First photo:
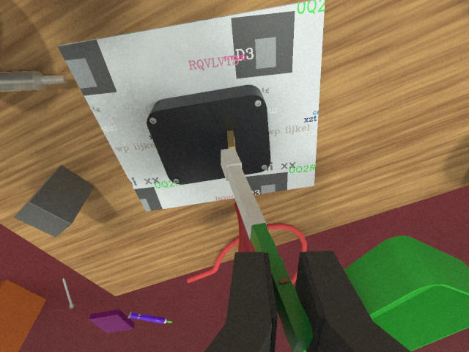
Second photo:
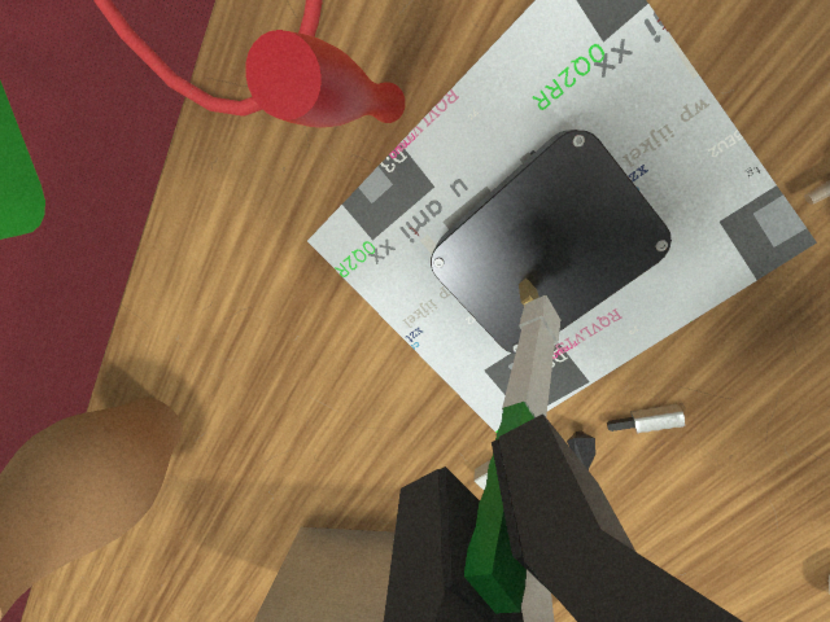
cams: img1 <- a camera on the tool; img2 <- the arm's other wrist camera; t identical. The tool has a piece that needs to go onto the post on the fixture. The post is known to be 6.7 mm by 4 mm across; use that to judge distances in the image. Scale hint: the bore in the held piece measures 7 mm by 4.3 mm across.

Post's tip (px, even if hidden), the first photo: x=232, y=152
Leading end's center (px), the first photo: x=227, y=156
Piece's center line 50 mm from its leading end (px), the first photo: x=253, y=219
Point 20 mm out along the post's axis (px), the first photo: x=234, y=171
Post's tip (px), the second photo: x=531, y=306
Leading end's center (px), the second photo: x=542, y=312
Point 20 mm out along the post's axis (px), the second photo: x=536, y=329
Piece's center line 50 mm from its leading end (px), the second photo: x=526, y=402
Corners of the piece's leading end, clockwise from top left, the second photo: x=524, y=303, x=546, y=294, x=561, y=320, x=539, y=329
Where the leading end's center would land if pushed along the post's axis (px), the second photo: x=540, y=305
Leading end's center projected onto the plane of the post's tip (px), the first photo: x=227, y=150
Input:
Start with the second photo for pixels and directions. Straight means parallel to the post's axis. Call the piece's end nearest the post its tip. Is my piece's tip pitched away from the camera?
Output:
No.
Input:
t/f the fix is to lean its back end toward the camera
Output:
true
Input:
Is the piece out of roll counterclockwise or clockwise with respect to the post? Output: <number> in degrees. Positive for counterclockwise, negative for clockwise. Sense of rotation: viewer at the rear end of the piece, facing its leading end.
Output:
-10
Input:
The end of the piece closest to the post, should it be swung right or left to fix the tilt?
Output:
It should be swung left.
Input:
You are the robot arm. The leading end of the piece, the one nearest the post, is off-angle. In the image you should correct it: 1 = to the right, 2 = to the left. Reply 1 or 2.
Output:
2
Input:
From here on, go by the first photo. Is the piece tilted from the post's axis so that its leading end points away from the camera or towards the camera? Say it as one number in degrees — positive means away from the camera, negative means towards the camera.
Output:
-1
